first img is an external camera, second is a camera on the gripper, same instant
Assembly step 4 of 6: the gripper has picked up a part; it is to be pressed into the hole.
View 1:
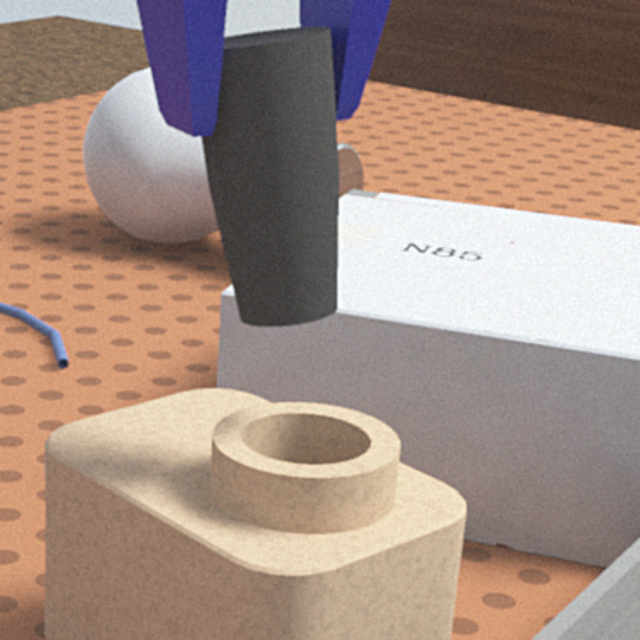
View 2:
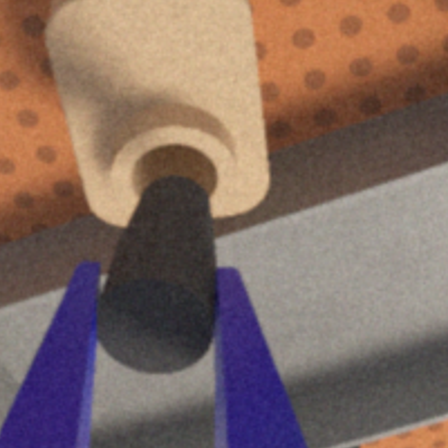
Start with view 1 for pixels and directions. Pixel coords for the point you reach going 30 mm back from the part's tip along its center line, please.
(262,79)
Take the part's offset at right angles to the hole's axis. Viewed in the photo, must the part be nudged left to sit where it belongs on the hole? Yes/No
No
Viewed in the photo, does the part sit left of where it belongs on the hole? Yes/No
Yes
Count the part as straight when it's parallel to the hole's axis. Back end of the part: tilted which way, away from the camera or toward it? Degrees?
Away from the camera, 3.9°
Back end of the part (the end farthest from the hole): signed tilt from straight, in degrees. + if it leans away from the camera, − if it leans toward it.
3.9°
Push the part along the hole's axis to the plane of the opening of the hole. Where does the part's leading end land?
(281,422)
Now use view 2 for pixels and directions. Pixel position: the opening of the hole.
(174,179)
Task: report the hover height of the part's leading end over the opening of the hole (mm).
16 mm
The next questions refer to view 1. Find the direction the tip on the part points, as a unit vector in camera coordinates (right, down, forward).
[0.13, 0.93, 0.35]
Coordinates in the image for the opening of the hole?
(306,438)
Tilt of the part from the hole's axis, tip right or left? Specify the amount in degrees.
Right, 9.8°
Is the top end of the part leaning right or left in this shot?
Left.
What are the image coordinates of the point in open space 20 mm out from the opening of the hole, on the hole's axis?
(316,293)
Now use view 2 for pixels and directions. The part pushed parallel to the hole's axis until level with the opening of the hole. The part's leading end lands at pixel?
(174,155)
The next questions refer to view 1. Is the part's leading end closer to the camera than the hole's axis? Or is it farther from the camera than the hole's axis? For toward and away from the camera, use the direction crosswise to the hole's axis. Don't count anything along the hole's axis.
Farther
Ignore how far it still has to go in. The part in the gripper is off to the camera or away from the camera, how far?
Away from the camera, 5 mm.
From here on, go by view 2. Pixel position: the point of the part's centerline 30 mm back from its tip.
(157,308)
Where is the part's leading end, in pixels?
(175,206)
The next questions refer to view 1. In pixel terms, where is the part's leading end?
(288,313)
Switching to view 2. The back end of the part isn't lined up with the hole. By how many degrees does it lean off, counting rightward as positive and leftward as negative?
-5.6°
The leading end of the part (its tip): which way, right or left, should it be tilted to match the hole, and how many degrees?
Left, 5.6°
